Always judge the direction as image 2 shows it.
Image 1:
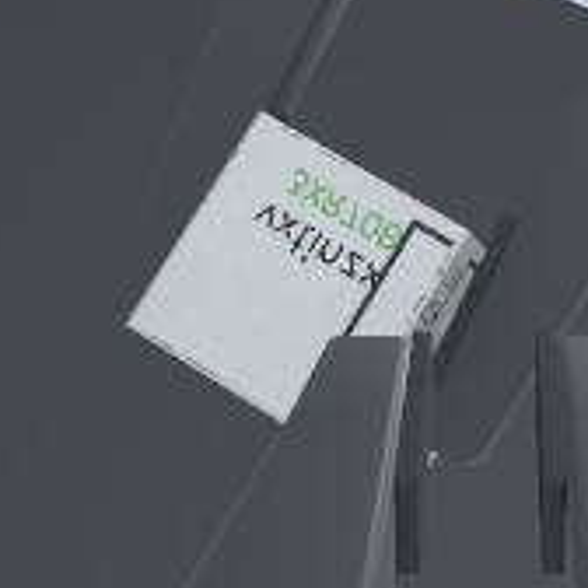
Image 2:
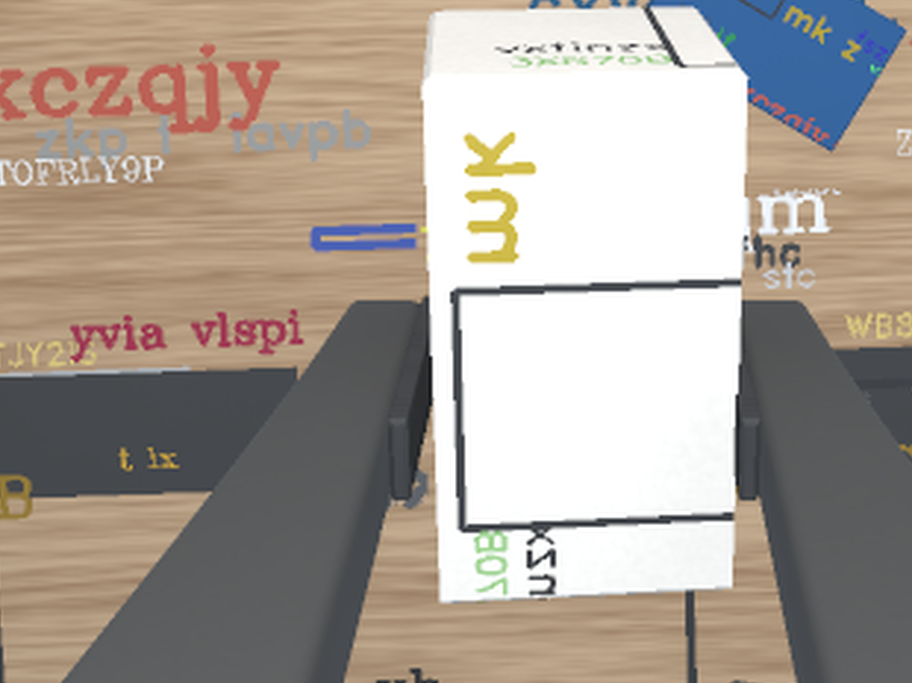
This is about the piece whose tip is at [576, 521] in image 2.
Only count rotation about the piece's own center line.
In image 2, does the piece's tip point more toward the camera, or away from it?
Away

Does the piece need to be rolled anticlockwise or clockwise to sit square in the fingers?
Clockwise

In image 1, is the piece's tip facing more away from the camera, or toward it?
Toward

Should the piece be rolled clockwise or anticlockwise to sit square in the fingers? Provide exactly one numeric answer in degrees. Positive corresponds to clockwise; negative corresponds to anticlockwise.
5
